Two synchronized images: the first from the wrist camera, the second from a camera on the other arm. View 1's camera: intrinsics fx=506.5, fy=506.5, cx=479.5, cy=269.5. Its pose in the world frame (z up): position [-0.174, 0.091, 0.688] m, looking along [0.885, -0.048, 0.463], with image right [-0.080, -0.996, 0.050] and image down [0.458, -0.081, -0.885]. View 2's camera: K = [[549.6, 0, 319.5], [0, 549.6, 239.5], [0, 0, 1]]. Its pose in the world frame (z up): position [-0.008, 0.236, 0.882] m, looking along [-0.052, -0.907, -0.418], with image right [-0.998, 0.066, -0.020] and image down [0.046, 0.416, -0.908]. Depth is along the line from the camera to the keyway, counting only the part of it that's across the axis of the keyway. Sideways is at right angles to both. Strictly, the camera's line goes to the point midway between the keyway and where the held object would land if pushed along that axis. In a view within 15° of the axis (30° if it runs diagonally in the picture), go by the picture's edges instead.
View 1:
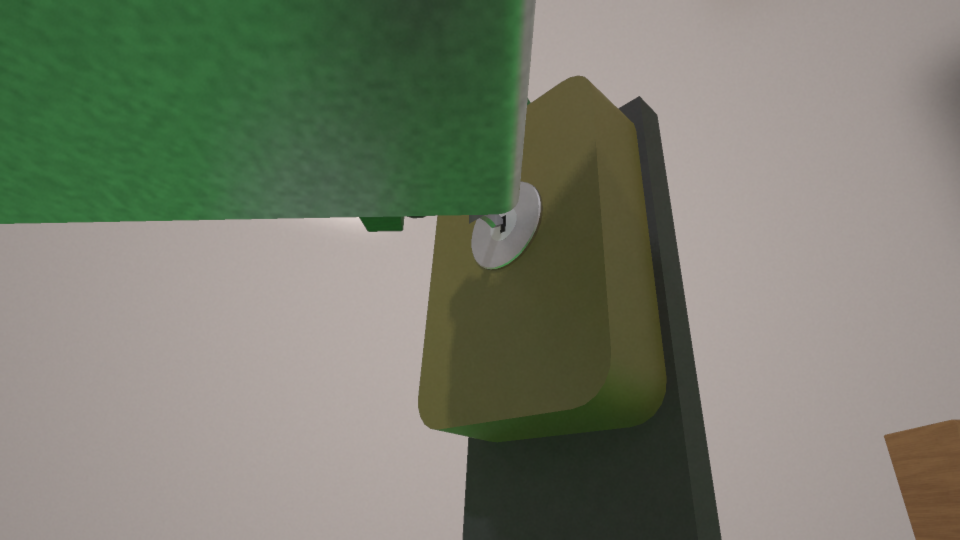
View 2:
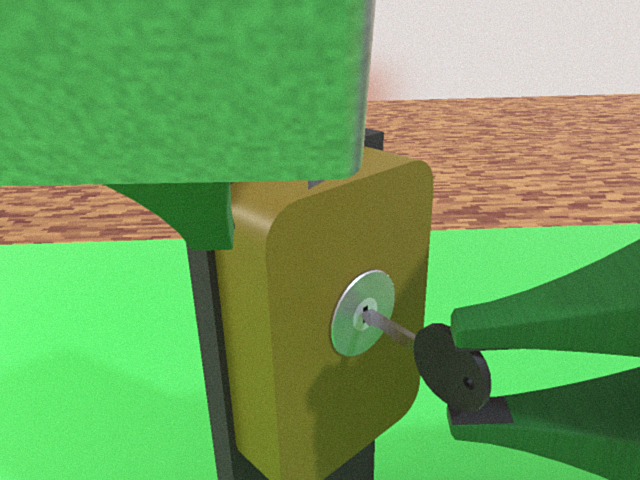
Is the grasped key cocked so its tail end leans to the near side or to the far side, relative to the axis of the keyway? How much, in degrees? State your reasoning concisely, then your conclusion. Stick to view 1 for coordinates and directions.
If it were straight, the grasped key would be seen about 54° from end-on
It's seen about 58° from end-on
Its tail end leans 58 - 54 = 4° to the far side, so its tip points to the near side
Answer: far side, 4°
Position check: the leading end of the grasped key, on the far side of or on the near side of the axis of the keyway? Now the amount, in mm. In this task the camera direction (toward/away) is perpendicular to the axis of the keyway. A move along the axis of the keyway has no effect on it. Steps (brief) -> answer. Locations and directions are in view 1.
View 1: tip at (500, 222), keyway at (503, 224)
View 2: tip at (364, 313), keyway at (365, 314)
Let g be the gap along the axis, d the offset away from view 1's camera, and s the offset downward in view 1
s ≈ 0.0 mm
In view 1 it looks 0.9 mm out along the axis: 0.8 g + 0.59 d = 0.9
In view 2 it looks -0.5 mm out along the axis: 0.82 g - 0.57 d - 0.02 s = -0.5
Solving: g = 0.2 mm, d = 1.2 mm
Answer: far side, 1.2 mm
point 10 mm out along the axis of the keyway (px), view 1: (481, 211)
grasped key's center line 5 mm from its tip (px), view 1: (489, 217)
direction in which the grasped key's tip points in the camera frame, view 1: [0.78, 0.32, 0.53]
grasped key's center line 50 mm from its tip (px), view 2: (485, 389)
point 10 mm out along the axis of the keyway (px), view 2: (387, 325)
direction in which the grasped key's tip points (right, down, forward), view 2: [-0.61, -0.32, 0.72]
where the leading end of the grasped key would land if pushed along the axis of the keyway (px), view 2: (363, 313)
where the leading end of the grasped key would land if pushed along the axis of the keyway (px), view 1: (501, 223)
